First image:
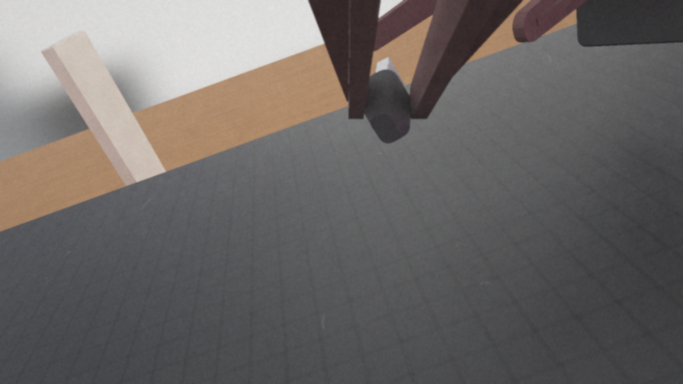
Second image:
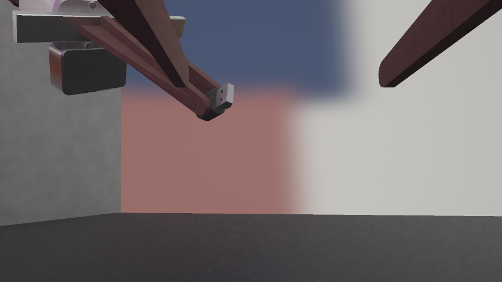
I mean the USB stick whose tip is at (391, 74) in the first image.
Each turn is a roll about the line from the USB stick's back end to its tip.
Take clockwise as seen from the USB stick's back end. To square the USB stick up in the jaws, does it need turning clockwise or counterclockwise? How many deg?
clockwise, 32°
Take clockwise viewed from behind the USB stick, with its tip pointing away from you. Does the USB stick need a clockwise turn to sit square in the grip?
yes
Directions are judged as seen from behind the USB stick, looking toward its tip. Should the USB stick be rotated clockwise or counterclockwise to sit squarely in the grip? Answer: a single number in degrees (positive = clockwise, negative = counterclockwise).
32
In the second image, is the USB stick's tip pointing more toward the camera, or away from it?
toward
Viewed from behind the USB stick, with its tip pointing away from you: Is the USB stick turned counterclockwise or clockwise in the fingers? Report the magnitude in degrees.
counterclockwise, 32°
